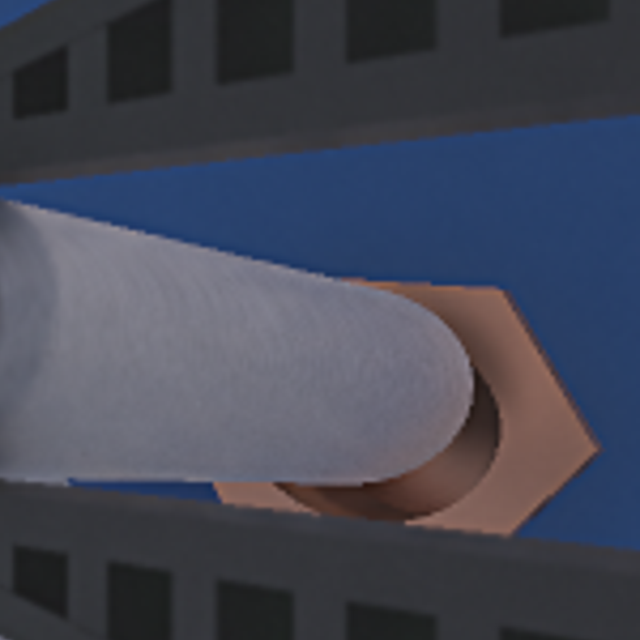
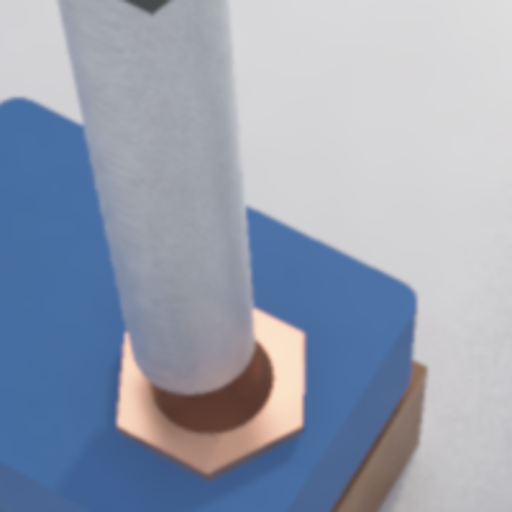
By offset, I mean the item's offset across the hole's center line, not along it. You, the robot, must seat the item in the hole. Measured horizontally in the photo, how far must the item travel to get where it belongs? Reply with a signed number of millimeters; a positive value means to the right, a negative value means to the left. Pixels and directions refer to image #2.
+2 mm

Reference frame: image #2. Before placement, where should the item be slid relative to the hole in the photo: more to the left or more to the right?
It should be slid more to the right.

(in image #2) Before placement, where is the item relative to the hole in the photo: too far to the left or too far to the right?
It's too far to the left.

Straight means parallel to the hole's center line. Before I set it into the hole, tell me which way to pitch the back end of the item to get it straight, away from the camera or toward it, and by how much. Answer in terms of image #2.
Toward the camera by 2°

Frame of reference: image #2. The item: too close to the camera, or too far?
Too far

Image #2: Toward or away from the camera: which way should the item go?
Toward the camera
